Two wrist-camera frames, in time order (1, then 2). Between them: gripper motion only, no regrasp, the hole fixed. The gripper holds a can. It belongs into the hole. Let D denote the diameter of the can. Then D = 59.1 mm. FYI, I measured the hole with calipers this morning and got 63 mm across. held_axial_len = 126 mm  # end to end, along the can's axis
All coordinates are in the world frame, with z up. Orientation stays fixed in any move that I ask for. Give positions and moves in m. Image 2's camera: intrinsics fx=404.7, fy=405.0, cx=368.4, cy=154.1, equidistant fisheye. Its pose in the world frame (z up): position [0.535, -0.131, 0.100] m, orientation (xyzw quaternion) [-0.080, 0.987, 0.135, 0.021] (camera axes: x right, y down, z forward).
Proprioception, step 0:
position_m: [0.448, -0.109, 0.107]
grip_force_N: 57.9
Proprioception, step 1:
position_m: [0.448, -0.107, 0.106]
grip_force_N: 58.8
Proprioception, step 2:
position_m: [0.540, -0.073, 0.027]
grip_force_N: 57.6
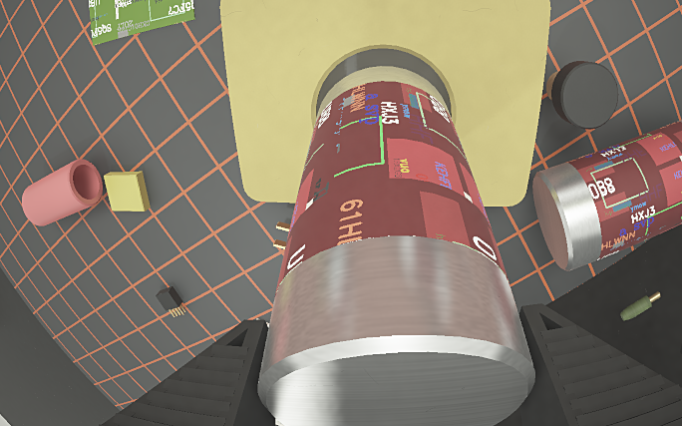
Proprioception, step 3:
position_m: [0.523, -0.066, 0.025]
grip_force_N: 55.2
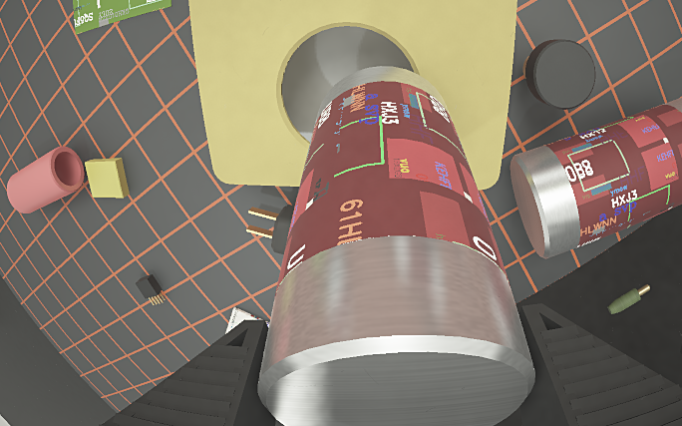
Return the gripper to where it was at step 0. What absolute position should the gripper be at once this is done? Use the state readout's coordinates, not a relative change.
[0.448, -0.109, 0.107]

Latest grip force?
55.2 N

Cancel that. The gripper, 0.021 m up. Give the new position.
[0.523, -0.066, 0.046]
